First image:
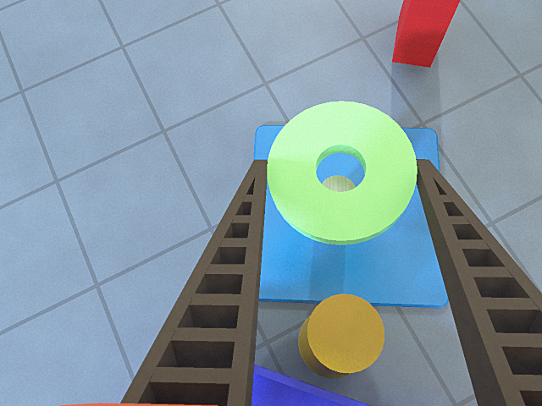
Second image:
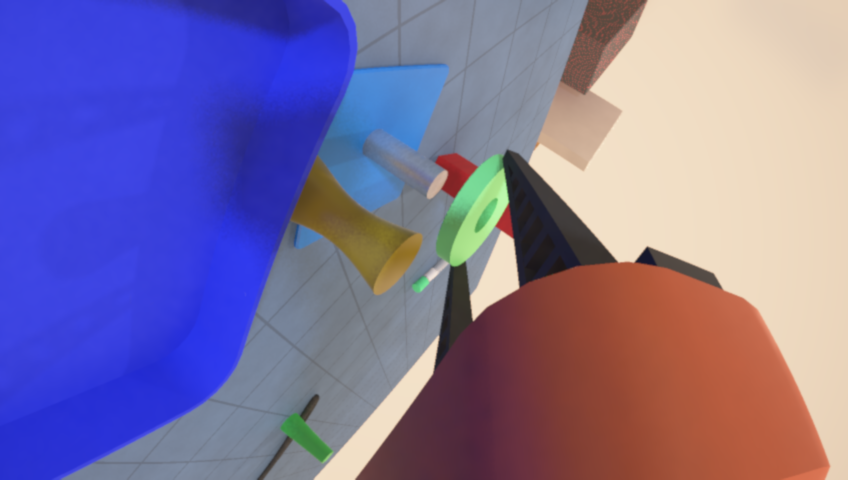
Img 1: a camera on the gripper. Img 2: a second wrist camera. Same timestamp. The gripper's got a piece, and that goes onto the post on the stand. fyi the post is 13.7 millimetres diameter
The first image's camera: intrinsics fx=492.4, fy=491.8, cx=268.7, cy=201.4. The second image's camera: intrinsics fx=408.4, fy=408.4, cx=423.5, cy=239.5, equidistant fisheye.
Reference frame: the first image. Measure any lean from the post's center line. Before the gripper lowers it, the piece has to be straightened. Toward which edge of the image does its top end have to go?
Right

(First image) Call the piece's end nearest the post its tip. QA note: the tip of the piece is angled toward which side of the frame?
Right

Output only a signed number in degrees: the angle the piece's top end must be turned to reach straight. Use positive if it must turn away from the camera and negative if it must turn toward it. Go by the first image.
3.1

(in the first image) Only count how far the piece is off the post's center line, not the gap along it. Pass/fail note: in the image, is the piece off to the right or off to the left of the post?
Off to the left

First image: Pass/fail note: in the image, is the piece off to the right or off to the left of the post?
Off to the left
